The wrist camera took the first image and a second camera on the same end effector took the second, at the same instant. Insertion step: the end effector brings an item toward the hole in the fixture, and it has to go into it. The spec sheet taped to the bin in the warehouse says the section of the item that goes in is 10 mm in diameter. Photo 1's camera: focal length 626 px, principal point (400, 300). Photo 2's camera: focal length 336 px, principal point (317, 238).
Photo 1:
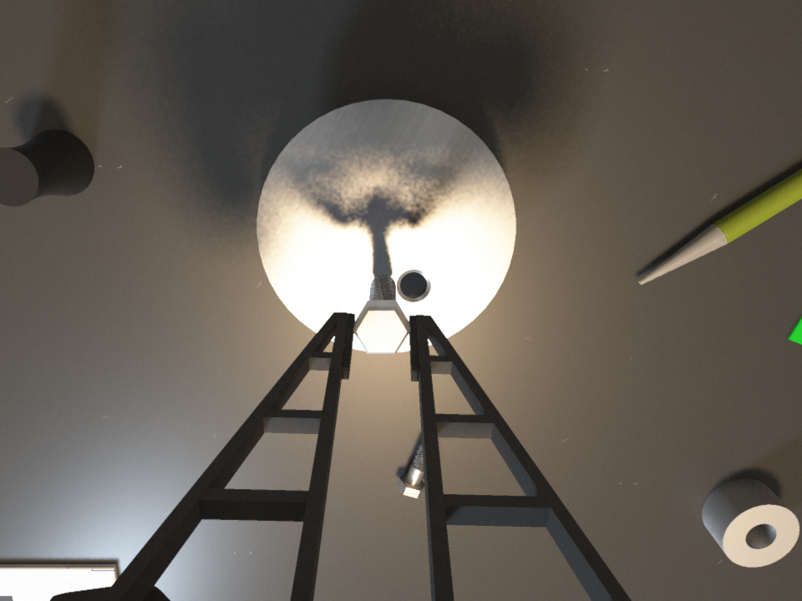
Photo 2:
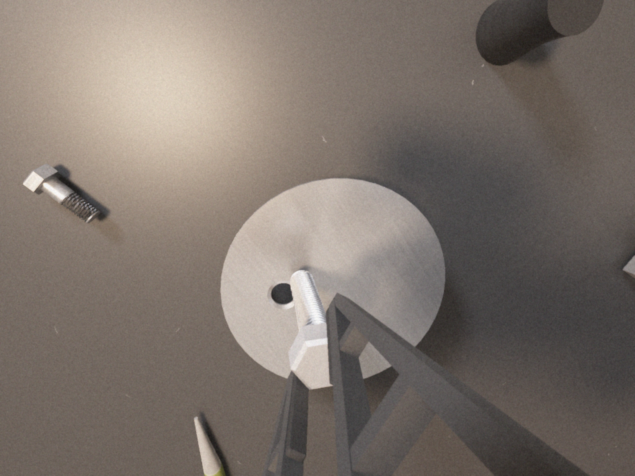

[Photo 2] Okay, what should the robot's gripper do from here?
Swing the item's back end 3° left, pivoting on its tip. Move the item 8.2 mm left and 9.6 mm away from the camera. Then push it straight in.
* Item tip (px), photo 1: (383, 285)
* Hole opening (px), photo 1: (413, 286)
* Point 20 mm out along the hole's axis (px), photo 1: (416, 302)
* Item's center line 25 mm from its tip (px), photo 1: (382, 304)
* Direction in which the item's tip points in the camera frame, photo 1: [-0.02, -0.29, 0.96]
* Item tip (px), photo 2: (301, 280)
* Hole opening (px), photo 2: (283, 295)
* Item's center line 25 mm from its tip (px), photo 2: (310, 311)
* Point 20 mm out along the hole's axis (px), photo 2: (283, 319)
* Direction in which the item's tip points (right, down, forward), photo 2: [-0.16, -0.31, 0.94]
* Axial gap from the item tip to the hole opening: 7.4 mm
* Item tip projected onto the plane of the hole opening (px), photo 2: (300, 273)
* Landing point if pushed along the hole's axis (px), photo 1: (383, 280)

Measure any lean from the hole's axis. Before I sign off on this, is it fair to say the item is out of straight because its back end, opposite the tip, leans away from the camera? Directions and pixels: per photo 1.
No

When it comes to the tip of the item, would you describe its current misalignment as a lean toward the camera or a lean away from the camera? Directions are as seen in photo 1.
Away
